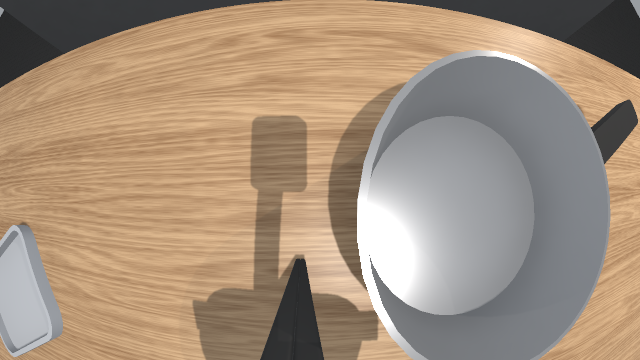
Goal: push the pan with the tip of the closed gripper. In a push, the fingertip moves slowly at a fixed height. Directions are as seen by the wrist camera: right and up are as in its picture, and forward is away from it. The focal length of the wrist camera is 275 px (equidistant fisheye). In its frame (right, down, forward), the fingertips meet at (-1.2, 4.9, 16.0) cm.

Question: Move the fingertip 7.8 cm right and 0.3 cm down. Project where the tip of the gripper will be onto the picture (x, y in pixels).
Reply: (424, 262)

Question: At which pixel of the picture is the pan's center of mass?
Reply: (486, 211)

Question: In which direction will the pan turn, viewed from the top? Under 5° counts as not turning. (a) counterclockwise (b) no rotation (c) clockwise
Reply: a

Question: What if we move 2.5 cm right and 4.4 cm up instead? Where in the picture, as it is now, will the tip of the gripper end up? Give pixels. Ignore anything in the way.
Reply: (343, 187)

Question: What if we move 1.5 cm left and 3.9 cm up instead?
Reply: (274, 197)

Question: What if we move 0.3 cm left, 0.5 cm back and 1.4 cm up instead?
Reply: (295, 240)
